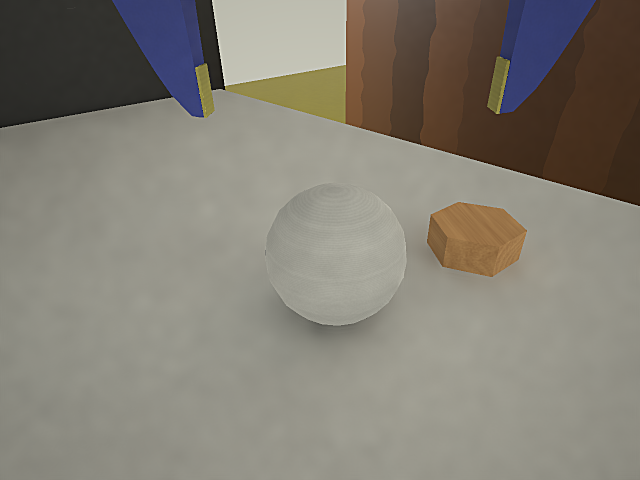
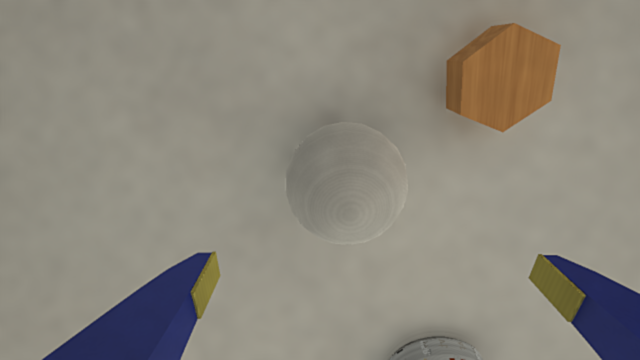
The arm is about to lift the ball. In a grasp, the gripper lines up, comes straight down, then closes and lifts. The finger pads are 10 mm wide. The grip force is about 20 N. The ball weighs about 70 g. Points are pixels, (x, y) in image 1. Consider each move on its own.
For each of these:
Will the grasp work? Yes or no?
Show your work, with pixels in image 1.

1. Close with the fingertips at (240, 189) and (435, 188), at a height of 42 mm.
Way in: clear.
Between the pads: nothing. They close 8 mm to the side of it.
Answer: No

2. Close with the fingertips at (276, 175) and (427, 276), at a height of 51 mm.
Way in: clear.
The fingers overlap it by 10 mm from their tips.
They meet a corner or a slope.
That's too steep for friction to hold.
Answer: No

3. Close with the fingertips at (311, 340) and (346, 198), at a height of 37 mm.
Way in: clear.
The fingers overlap it by 24 mm from their tips.
Width at the pads: 58 mm
Once gripped, the pads press on it about 10° from head-on.
Weight: about 70 g
Center of mass: (335, 253), 0 mm horizontally from the middle of where it's gripped
The pads can hold that.
Answer: Yes

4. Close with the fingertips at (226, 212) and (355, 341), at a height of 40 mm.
Way in: clear.
The fingers overlap it by 7 mm from their tips.
They meet a corner or a slope.
That's too steep for friction to hold.
Answer: No

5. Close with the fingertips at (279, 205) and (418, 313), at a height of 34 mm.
Way in: clear.
The fingers overlap it by 27 mm from their tips.
Width at the pads: 59 mm
Once gripped, the pads press on it about 10° from head-on.
Weight: about 70 g
Center of mass: (335, 253), 1 mm horizontally from the middle of where it's gripped
The pads can hold that.
Answer: Yes
